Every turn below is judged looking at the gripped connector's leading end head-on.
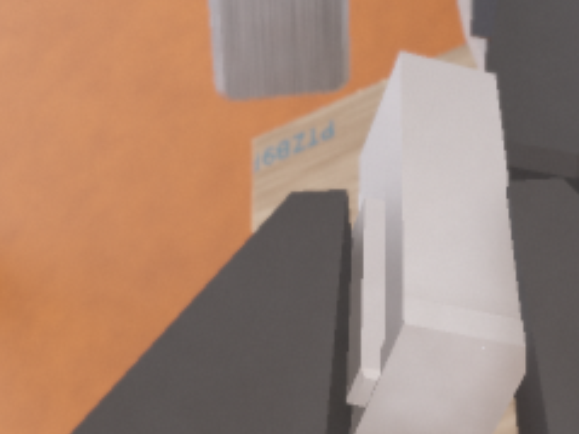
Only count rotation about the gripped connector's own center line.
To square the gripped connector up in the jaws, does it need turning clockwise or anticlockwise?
Clockwise
